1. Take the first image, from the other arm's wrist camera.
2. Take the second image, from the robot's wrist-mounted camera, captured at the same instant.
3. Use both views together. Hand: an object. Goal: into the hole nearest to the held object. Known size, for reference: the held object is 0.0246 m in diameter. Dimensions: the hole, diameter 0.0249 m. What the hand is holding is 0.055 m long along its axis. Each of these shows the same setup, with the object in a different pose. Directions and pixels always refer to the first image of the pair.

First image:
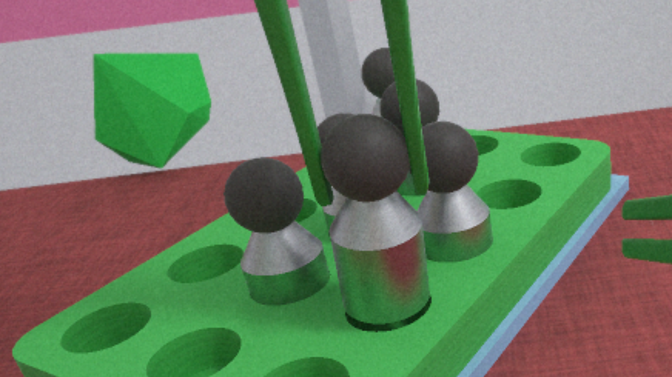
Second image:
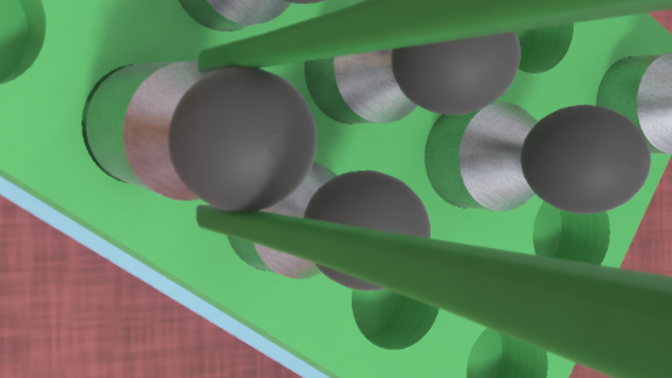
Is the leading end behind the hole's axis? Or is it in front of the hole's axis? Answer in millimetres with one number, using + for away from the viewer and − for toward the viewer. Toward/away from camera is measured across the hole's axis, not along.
0.0
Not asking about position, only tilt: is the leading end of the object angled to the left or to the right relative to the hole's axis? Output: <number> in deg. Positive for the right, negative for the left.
-3
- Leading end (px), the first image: [386, 297]
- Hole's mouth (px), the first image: [388, 305]
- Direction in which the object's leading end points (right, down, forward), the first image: [0.03, 0.84, 0.54]

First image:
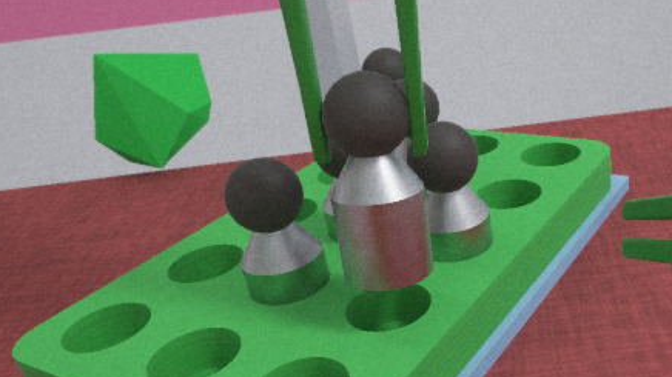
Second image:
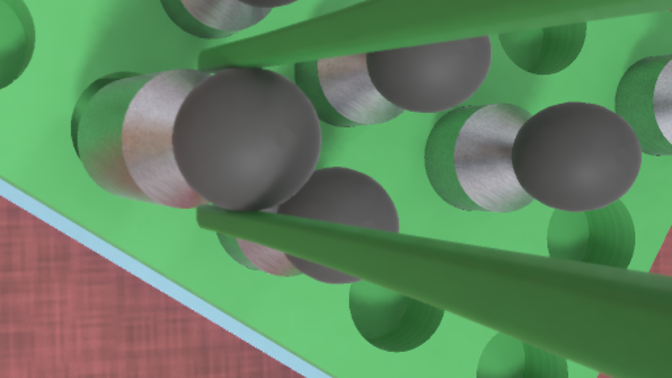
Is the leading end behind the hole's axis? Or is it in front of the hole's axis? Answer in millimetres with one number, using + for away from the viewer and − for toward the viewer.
-2.3
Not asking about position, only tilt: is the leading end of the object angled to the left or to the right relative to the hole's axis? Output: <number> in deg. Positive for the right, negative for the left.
-3
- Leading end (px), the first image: [389, 272]
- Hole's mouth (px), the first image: [388, 305]
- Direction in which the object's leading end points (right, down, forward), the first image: [0.07, 0.92, 0.38]

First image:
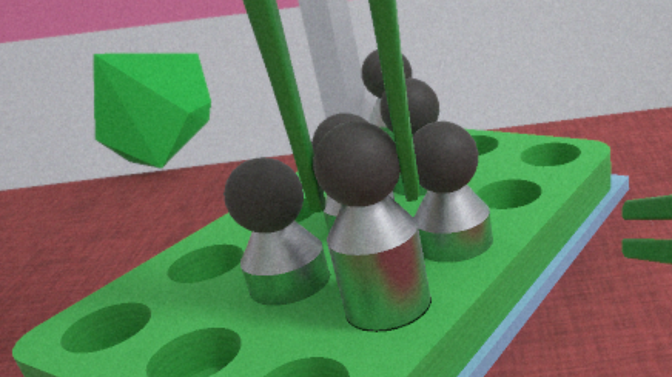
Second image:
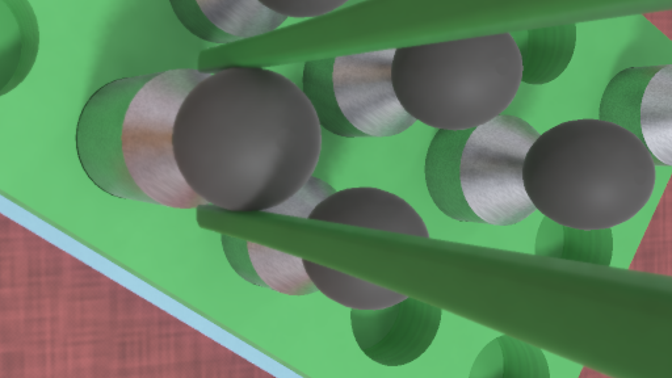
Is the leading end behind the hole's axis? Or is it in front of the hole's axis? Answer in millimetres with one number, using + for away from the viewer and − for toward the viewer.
0.0
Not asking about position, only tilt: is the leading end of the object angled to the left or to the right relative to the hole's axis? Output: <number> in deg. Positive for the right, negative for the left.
0
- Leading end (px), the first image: [388, 305]
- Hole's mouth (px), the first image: [388, 305]
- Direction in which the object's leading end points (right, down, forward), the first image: [0.10, 0.87, 0.48]

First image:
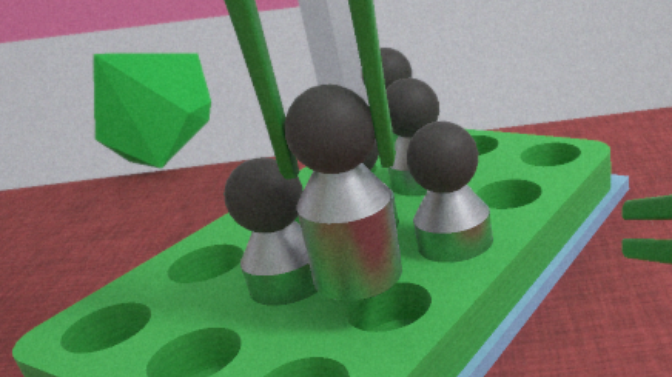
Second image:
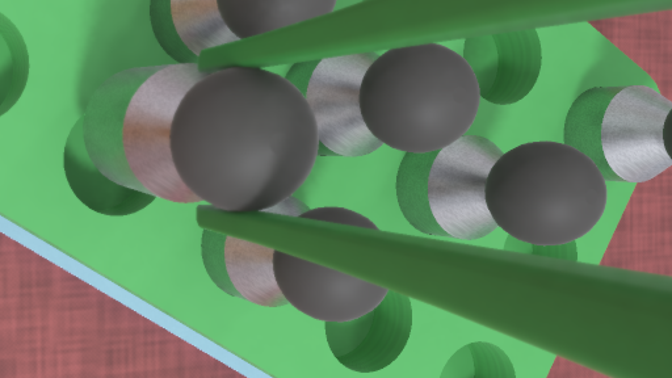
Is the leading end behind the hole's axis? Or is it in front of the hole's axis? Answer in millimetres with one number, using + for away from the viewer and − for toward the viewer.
1.9
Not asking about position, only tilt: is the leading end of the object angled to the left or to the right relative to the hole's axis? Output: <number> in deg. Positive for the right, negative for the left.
-2
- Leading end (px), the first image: [358, 275]
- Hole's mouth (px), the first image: [388, 305]
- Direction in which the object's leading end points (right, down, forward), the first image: [0.05, 0.85, 0.52]

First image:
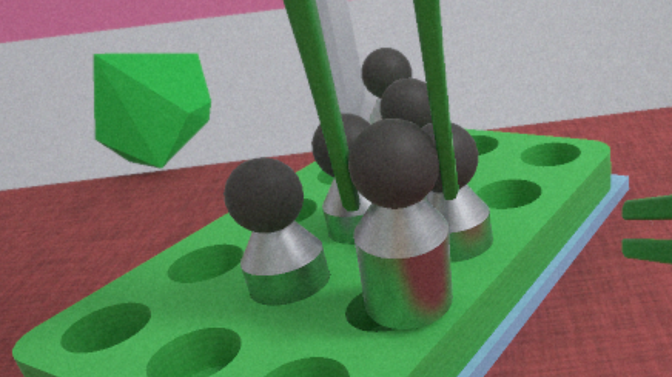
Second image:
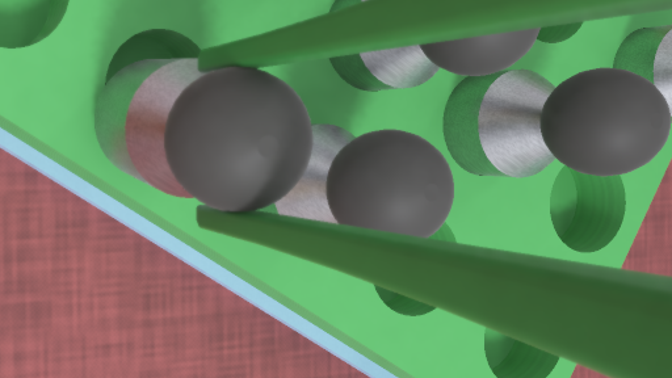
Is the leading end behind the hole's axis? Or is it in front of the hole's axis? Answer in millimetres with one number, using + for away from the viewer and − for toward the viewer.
-4.3
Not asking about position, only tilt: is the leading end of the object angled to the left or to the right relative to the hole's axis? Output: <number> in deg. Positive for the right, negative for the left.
-4
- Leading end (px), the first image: [409, 300]
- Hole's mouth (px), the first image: [388, 305]
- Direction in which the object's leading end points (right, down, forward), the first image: [0.01, 0.81, 0.58]

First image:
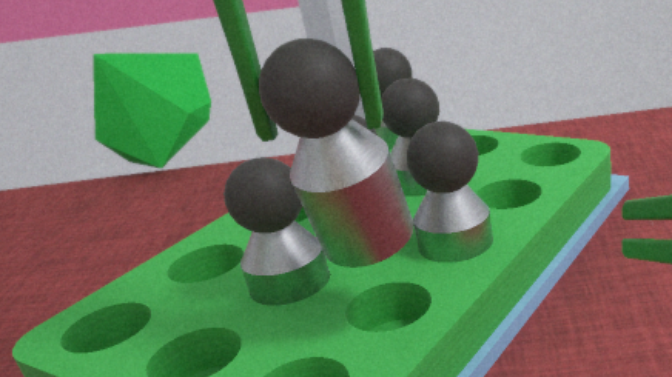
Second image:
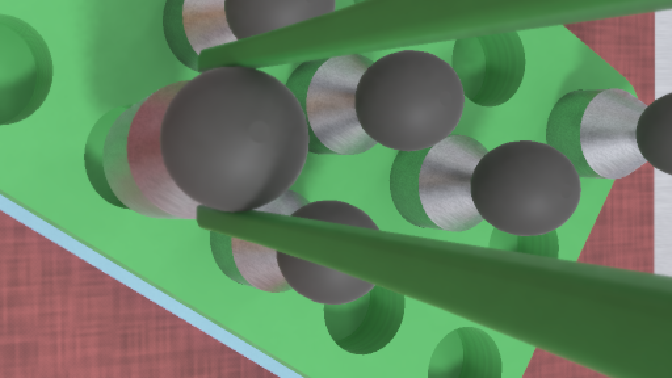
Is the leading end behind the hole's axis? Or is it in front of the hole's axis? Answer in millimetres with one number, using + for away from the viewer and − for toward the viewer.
-4.3
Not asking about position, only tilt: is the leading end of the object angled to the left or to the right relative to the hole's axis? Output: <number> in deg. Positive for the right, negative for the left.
7
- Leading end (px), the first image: [369, 236]
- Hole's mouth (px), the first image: [388, 305]
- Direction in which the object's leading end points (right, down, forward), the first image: [0.18, 0.75, 0.63]
